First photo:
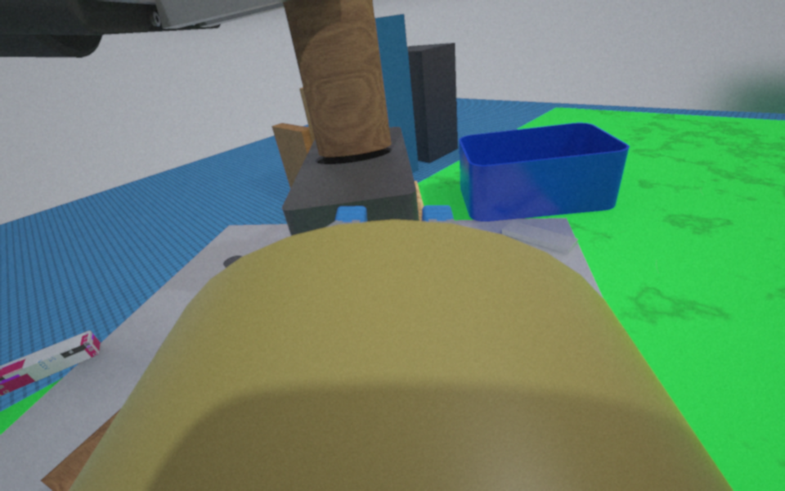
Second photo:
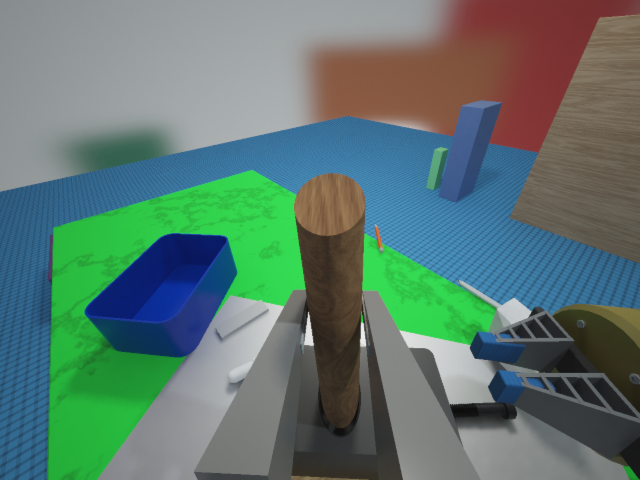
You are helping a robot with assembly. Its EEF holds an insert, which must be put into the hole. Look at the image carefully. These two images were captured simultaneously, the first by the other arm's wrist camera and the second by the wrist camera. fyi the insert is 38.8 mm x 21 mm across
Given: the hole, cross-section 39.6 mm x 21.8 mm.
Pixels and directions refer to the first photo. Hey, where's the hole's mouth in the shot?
[353, 155]

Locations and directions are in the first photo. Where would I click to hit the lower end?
[354, 149]

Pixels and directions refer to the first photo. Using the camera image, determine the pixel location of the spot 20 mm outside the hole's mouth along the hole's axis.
[346, 116]

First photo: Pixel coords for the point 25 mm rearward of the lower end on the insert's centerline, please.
[345, 98]

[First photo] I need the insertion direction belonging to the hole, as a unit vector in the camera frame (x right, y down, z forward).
[0.13, 0.84, 0.54]

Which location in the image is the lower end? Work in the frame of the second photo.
[339, 387]

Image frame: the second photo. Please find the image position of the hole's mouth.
[339, 392]

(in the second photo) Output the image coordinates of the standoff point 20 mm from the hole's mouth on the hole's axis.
[339, 374]

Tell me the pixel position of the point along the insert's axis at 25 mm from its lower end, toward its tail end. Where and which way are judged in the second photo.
[338, 363]

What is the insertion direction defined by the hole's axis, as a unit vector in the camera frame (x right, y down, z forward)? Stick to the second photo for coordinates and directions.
[0.03, 0.82, 0.58]

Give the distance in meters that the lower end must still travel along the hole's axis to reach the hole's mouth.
0.003 m

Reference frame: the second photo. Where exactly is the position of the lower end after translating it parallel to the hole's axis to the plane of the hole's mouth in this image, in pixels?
[339, 389]

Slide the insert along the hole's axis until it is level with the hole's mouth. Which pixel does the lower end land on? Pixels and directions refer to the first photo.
[356, 154]

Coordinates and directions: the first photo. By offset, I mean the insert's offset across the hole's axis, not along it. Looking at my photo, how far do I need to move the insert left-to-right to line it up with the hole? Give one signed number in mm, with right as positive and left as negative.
-1 mm

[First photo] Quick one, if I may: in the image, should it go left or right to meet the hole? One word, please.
left

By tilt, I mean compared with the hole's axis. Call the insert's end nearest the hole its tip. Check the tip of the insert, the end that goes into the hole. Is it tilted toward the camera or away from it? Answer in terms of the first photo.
Toward the camera

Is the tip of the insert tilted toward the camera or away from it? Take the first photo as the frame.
toward

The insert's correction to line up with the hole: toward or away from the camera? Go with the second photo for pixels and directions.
Toward

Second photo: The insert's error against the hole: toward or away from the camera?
Away
